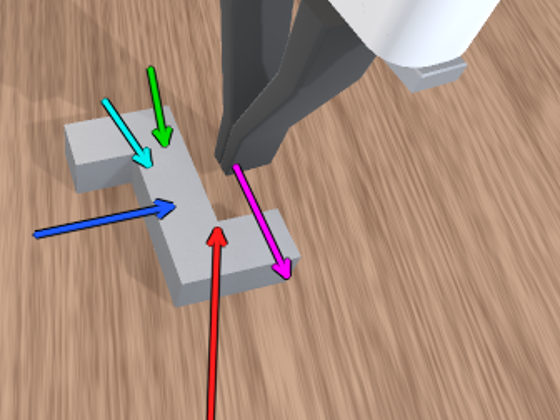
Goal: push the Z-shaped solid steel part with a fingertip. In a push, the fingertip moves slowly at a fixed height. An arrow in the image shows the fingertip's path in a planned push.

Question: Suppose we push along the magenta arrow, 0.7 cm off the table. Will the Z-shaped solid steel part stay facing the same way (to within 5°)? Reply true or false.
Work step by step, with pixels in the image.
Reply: The push goes from (235, 166) to (287, 275).
In the image, it goes mostly down.
The center of mass is at (171, 200). Projected to the push's height, it's at (170, 204).
The push's line passes right of the center of mass.
Pushing down, right of the center of mass, turns it clockwise.
Answer: false
